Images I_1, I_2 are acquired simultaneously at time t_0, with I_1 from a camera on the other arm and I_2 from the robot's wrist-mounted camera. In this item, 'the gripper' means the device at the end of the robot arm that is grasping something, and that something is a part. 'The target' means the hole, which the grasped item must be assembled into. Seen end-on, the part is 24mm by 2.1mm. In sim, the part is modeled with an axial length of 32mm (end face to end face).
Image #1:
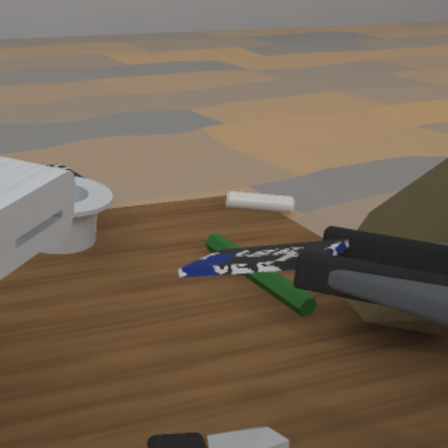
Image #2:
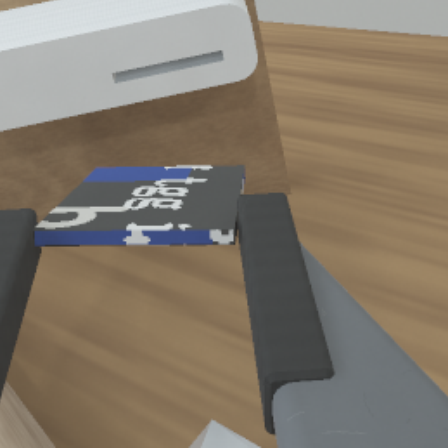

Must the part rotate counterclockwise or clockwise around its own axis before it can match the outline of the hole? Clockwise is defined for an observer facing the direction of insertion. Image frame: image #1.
Counterclockwise

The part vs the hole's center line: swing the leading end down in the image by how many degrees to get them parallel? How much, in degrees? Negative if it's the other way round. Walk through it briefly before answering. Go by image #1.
Leading end at (200, 263)
30 mm back along its center line: (324, 253)
If it were straight, that would be at (327, 293)
The difference has a component of 38.0 px up in the image
At about 4.51 px/mm, that's 38.0 / 4.51 = 8.4 mm
Its tail end leans asin(8.4 / 30) = 16° that way, so its leading end points down in the image
So: -16

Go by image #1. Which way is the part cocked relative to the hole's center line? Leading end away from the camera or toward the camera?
Away
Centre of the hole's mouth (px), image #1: (39, 228)
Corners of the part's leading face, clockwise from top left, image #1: (177, 268), (220, 249), (221, 257), (178, 277)
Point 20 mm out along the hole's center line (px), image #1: (110, 245)
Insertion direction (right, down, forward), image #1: [-0.90, -0.22, 0.37]
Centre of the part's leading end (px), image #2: (170, 172)
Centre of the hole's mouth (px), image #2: (168, 66)
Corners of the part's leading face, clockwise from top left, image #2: (97, 167), (244, 164), (245, 178), (97, 179)
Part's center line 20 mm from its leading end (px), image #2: (150, 208)
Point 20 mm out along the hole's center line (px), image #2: (168, 109)
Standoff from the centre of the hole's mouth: 43.3 mm
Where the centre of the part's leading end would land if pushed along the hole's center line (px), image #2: (169, 63)
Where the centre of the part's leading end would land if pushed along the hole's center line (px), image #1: (41, 224)
